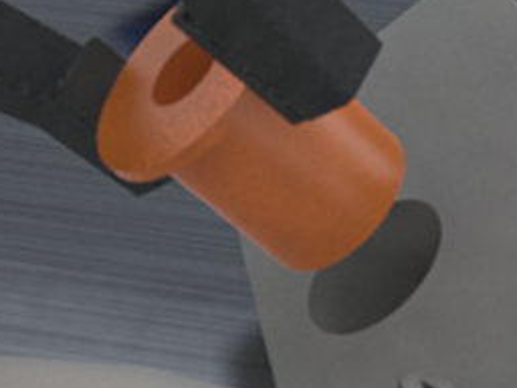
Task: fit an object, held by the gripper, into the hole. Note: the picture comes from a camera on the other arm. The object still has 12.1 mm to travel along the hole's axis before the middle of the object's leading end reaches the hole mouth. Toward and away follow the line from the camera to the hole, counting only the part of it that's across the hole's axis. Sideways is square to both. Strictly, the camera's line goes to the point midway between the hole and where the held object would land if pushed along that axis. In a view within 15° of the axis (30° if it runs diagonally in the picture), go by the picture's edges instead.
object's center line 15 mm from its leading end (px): (262, 135)
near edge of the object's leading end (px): (372, 233)
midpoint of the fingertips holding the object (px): (247, 127)
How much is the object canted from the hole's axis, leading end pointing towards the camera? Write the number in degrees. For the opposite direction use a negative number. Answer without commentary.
-2
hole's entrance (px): (373, 265)
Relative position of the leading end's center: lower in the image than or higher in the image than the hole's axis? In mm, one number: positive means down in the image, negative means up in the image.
-3
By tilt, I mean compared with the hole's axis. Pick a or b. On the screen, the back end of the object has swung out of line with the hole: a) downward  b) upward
a
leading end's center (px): (336, 199)
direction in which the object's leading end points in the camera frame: [0.64, 0.53, 0.56]
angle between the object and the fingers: 12 degrees
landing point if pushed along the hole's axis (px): (390, 252)
